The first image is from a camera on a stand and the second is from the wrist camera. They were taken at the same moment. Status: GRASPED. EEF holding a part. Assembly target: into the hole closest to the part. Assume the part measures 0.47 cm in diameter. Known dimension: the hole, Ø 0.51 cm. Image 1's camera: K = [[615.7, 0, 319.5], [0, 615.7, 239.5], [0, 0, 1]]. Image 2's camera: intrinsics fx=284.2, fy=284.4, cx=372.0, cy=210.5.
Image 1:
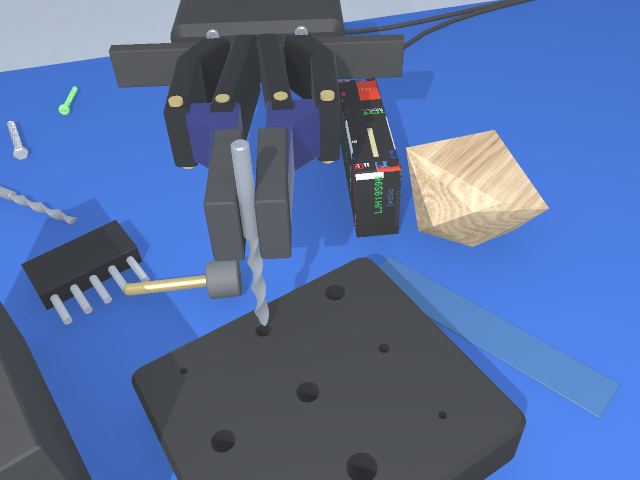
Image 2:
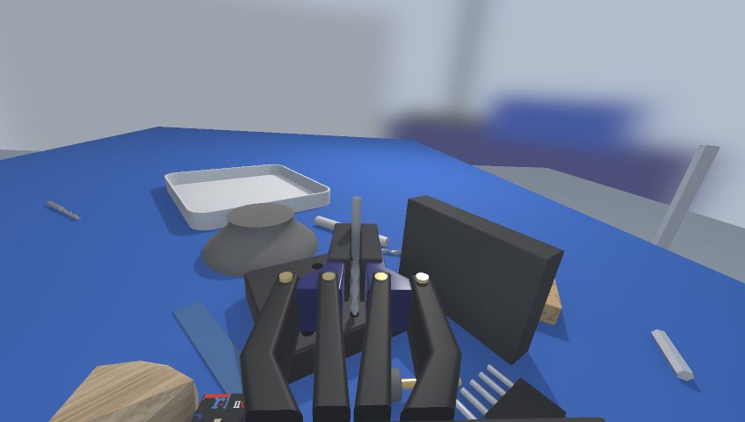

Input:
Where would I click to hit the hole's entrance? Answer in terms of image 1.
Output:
(263,329)
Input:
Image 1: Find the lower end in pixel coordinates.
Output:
(262,320)
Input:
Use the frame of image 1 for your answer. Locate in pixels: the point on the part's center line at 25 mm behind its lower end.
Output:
(256,268)
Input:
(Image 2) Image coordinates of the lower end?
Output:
(354,312)
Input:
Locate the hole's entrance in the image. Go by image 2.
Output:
(354,314)
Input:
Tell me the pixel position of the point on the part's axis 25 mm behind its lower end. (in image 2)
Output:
(355,276)
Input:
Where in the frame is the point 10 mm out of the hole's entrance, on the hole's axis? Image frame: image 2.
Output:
(355,300)
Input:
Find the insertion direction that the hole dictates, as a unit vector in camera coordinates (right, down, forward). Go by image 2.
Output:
[-0.08, 0.93, 0.36]
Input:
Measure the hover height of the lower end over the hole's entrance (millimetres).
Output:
2.5
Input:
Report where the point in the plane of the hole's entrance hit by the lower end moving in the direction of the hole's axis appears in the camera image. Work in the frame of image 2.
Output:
(353,316)
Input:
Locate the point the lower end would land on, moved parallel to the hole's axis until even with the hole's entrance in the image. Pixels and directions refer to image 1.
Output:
(263,325)
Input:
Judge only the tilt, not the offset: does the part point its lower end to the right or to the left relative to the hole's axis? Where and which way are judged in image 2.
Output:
right
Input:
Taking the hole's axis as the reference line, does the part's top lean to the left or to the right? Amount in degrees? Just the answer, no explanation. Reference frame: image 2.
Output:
2° left
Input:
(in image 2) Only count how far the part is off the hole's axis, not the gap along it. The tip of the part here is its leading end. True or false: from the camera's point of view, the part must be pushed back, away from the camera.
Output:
True
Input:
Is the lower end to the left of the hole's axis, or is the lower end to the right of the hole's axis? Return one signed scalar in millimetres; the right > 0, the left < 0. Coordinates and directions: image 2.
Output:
-0.1
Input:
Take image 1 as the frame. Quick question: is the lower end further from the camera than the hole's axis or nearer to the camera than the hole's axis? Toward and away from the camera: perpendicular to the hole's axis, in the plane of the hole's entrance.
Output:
further
